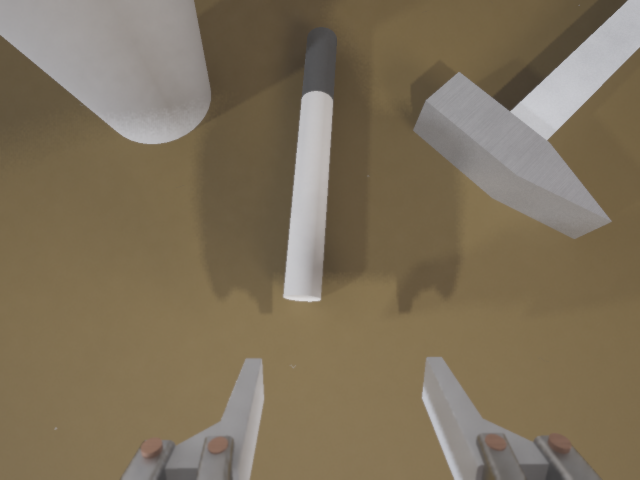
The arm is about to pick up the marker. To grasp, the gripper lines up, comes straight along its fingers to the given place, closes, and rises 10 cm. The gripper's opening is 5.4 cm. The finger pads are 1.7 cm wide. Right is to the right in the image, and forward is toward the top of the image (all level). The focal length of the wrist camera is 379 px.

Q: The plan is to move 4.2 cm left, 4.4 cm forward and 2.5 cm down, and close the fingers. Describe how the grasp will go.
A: A finger hits the marker on the way in.

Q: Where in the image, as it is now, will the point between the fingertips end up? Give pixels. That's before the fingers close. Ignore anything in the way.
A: [239, 266]

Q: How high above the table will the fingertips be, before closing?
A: 1.0 cm
